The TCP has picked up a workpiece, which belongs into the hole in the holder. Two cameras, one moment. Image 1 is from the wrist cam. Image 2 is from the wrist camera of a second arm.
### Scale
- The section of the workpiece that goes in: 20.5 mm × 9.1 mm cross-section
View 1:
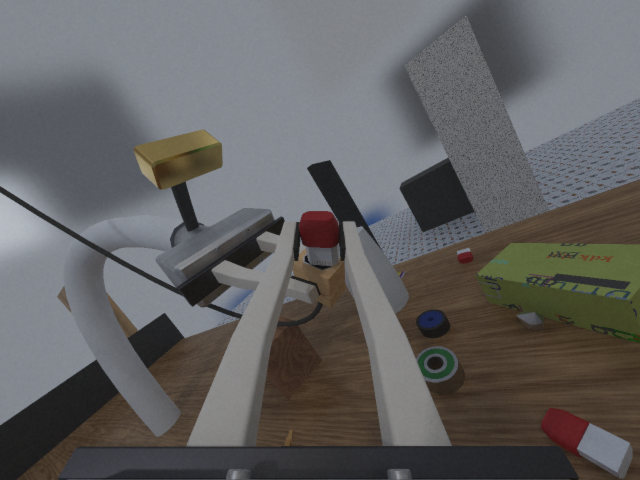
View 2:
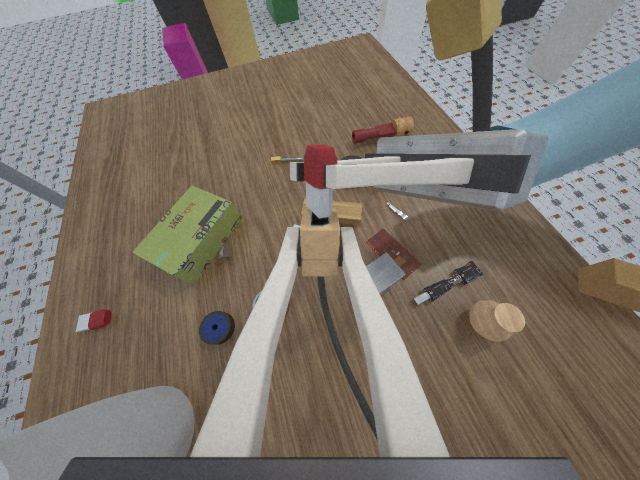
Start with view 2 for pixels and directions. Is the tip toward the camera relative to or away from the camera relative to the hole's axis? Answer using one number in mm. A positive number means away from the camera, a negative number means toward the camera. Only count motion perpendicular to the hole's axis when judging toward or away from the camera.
5.1
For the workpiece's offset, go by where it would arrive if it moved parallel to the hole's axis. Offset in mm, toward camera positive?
-5.1 mm
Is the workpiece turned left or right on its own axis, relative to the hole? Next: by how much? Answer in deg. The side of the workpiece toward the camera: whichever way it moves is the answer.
Right, 23°
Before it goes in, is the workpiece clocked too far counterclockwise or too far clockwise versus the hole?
counterclockwise
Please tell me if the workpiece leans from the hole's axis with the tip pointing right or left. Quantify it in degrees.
Left, 1°
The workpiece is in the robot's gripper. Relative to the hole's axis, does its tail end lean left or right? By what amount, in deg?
Right, 1°
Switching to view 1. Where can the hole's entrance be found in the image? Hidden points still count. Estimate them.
[317, 261]
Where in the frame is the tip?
[323, 260]
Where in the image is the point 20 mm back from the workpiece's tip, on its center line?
[320, 236]
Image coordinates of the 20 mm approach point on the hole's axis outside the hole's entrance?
[314, 237]
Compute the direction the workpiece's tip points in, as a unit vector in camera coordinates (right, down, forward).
[0.11, 0.80, 0.60]
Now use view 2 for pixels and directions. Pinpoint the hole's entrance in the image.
[319, 218]
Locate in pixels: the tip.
[319, 210]
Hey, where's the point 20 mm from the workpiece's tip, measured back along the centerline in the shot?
[319, 176]
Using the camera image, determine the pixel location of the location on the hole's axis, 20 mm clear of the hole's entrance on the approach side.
[319, 182]
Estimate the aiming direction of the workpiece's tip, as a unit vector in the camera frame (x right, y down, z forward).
[-0.01, 0.87, 0.49]
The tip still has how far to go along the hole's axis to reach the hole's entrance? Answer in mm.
2.4 mm
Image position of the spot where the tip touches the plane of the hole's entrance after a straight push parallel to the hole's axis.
[319, 214]
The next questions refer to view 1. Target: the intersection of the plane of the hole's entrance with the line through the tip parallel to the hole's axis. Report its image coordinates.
[323, 263]
